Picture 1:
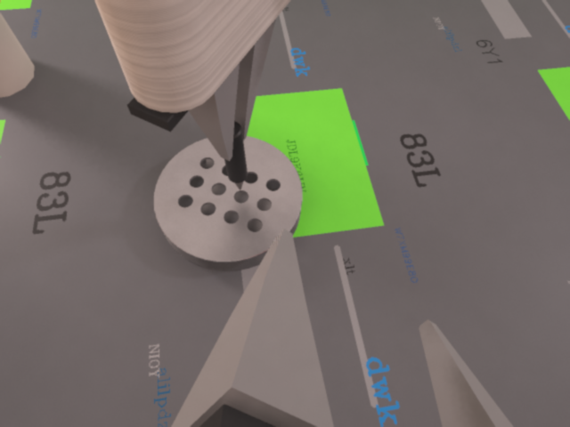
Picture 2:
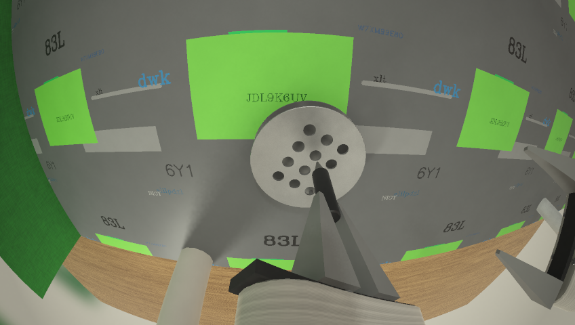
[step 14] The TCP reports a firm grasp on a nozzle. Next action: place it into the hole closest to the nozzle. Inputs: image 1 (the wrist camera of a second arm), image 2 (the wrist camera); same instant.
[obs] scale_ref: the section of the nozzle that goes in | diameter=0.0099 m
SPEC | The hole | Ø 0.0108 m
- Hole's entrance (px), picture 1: (241, 196)
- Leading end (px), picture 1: (240, 188)
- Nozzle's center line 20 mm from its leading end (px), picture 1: (237, 172)
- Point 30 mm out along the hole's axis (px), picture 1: (238, 173)
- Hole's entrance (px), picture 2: (315, 155)
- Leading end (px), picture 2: (317, 162)
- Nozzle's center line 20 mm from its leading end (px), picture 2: (320, 176)
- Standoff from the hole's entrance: 11.6 mm
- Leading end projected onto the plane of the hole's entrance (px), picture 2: (315, 155)
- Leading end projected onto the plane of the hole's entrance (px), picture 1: (241, 197)

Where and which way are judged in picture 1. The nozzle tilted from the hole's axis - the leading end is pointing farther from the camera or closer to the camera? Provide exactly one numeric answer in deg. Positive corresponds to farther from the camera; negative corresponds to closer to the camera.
1

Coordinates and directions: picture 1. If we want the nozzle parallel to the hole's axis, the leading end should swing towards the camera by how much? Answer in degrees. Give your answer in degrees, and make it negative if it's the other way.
1

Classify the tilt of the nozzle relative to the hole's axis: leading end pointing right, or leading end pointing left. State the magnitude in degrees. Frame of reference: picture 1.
1 degree right
